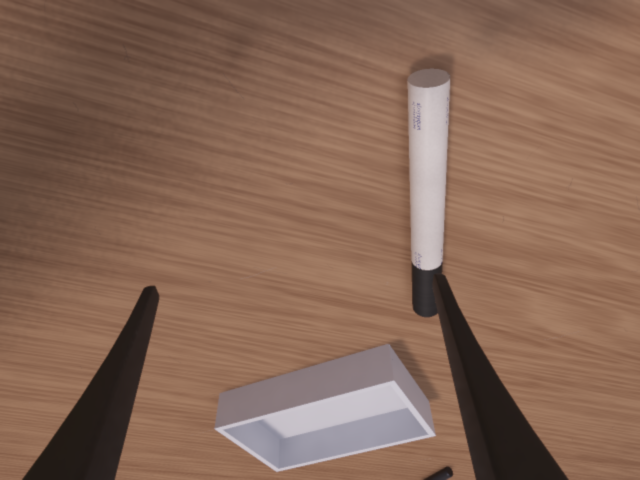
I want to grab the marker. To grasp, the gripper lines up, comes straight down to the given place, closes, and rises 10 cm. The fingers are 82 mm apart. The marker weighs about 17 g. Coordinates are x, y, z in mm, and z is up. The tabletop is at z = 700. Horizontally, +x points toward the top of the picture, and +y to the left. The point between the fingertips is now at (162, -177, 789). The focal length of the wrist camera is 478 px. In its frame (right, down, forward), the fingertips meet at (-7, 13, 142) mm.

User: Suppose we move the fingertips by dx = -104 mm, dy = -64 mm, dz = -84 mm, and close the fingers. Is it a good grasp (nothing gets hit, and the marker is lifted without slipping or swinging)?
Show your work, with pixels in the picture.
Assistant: Open fingertips: (343, 295) and (486, 289)
Their height above the table: 5 mm
Way in: clear.
The fingers overlap it by 12 mm from their tips.
Width at the pads: 16 mm
Once gripped, the pads press on it head-on.
Weight: about 17 g
Center of mass: (427, 216), 61 mm horizontally from the middle of where it's gripped
The pads can hold that.
Answer: Yes

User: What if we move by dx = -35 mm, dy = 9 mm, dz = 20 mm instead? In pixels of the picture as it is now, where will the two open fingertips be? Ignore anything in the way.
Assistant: (138, 412) and (398, 402)

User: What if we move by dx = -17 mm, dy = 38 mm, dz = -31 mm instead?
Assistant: (83, 259) and (305, 250)

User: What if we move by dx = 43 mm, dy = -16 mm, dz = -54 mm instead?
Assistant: (215, 72) and (473, 60)

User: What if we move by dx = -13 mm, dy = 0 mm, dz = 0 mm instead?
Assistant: (165, 318) and (424, 307)
